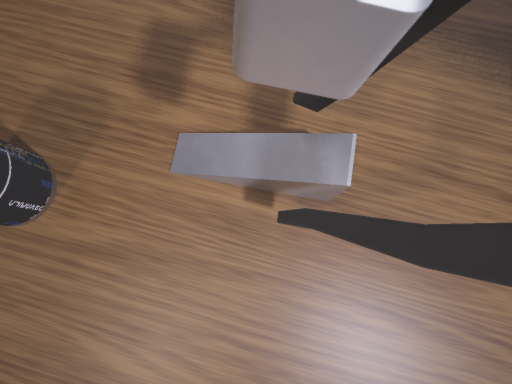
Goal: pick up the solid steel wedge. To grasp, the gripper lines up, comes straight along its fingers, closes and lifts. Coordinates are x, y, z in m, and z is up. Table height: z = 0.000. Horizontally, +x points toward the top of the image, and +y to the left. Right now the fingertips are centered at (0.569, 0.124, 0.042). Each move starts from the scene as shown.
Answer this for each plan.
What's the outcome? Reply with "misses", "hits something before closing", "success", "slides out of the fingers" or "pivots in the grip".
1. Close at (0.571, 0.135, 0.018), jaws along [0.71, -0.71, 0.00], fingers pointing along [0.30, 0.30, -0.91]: hits something before closing
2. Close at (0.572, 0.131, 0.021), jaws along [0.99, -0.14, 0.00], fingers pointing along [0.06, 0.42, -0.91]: success
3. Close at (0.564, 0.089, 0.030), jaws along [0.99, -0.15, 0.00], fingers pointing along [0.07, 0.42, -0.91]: slides out of the fingers
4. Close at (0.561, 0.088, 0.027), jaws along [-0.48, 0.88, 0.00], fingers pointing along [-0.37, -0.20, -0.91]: hits something before closing
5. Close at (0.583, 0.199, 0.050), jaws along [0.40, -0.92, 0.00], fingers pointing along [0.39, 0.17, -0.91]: misses
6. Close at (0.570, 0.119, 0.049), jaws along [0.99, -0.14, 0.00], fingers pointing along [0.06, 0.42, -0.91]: misses
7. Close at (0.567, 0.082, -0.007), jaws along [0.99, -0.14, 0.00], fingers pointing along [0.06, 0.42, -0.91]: hits something before closing
